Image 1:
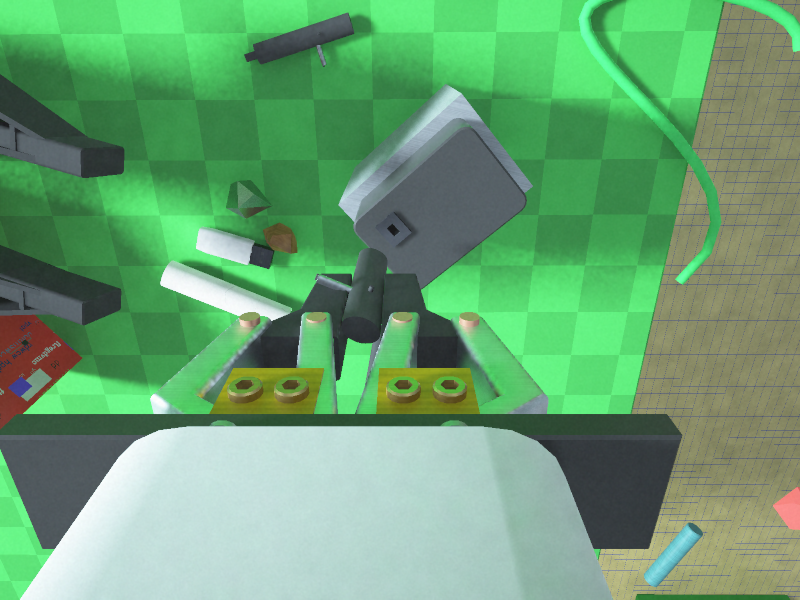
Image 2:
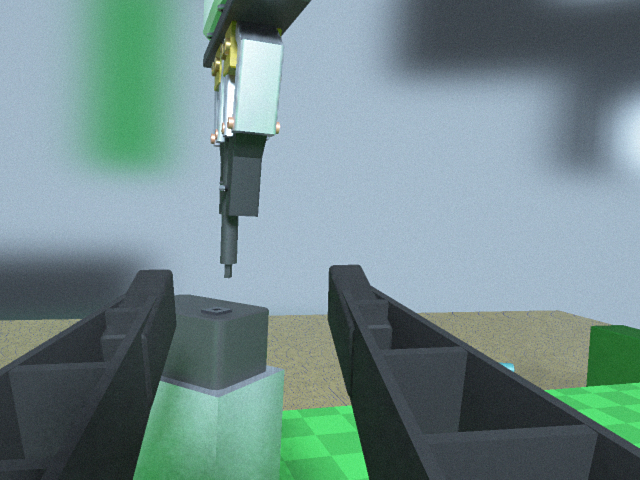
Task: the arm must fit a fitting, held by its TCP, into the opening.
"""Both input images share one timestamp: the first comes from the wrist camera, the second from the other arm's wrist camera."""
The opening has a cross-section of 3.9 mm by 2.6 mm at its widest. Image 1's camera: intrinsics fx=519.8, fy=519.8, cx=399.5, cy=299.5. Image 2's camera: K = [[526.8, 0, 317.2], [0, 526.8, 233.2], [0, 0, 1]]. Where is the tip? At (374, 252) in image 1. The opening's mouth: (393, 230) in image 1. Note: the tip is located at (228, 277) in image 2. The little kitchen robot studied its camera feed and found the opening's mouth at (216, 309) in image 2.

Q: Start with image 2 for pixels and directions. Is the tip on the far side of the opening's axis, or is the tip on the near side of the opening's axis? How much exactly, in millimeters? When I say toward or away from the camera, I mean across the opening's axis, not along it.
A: Near side, 5.6 mm

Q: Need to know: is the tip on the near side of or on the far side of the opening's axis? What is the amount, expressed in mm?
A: Near side, 5.6 mm

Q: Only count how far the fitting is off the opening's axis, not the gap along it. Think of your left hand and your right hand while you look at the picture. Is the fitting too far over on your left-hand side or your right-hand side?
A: It's too far over on the right-hand side.

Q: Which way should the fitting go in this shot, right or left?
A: It should go left.

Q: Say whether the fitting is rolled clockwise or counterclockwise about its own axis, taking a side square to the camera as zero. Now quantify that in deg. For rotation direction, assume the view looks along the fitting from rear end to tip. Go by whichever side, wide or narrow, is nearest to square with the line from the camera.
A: Hard to tell from this view: probably between 44 deg clockwise and 9 deg counterclockwise. I'd look again from closer, or from another side.

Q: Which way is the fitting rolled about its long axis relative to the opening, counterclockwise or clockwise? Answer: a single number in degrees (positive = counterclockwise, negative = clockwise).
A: 25

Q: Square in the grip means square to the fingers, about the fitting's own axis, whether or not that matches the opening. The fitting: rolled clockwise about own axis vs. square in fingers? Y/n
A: Yes

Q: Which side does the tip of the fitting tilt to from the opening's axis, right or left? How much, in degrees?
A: 0 deg

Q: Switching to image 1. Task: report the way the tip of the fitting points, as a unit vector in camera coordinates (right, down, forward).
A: [0.01, -0.41, 0.91]

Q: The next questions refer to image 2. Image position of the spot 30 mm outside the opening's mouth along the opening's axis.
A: (219, 239)

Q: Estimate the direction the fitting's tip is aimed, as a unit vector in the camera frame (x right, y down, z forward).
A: [-0.04, 1.00, 0.06]

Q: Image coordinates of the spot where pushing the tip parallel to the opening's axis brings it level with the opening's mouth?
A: (226, 312)

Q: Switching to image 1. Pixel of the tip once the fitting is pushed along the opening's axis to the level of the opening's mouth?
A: (376, 238)
